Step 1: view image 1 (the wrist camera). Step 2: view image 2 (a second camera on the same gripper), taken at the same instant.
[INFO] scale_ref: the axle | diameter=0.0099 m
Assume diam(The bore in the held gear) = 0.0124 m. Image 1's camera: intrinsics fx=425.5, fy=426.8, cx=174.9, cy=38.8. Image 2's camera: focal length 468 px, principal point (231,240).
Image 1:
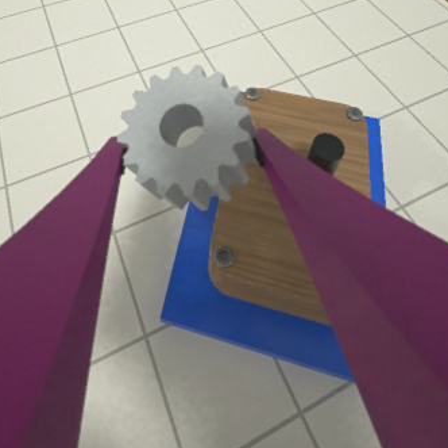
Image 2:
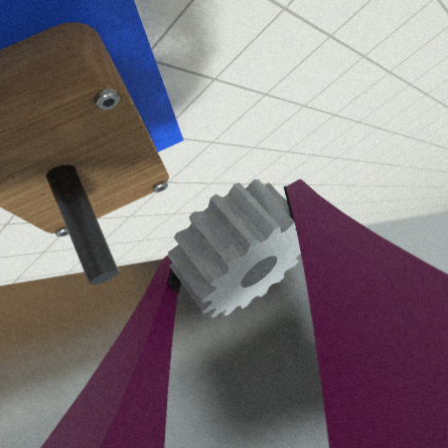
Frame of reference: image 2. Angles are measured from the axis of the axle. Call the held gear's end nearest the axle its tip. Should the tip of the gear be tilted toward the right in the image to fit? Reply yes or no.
yes
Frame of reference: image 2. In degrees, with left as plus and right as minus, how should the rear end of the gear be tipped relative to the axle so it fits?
+11°
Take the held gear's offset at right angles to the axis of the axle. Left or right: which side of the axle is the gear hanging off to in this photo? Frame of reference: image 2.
right
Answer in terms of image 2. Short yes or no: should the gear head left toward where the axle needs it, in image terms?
Yes
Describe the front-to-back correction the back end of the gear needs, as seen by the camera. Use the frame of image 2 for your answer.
Leaning away from the camera
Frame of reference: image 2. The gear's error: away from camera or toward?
Toward the camera.
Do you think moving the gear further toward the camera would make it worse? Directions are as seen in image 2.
Yes
